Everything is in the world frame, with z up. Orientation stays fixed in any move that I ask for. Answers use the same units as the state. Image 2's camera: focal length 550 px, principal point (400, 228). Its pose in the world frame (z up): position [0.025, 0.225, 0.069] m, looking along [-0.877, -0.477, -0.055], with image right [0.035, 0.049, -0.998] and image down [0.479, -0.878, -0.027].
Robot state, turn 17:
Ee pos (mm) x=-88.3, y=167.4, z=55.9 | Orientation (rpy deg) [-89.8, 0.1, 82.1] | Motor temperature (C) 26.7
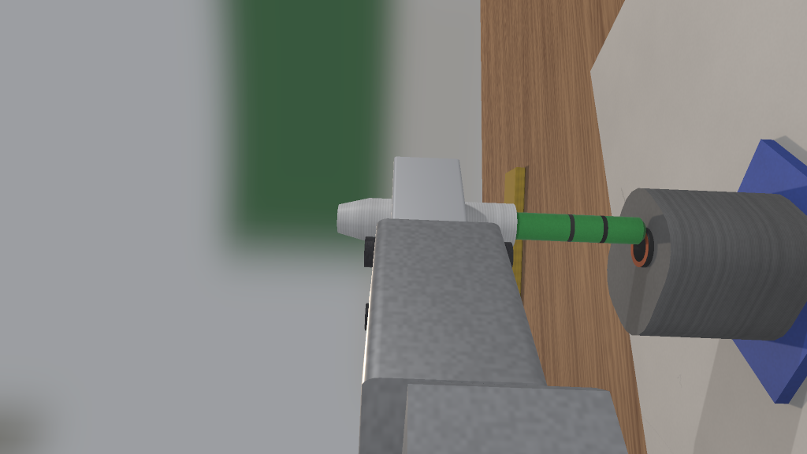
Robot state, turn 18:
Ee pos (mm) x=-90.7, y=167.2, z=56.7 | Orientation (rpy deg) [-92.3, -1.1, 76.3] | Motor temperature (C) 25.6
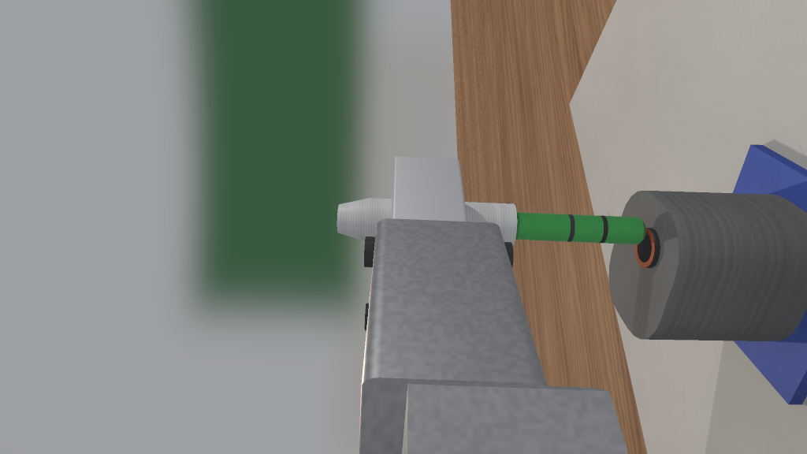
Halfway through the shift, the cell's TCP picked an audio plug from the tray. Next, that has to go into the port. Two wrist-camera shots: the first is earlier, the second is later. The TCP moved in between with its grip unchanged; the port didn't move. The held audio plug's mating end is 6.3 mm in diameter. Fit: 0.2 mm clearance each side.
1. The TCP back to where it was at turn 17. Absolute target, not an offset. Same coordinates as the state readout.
x=-88.3, y=167.4, z=55.9
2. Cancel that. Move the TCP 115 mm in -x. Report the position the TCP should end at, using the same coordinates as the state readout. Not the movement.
x=-205.7, y=167.2, z=56.7
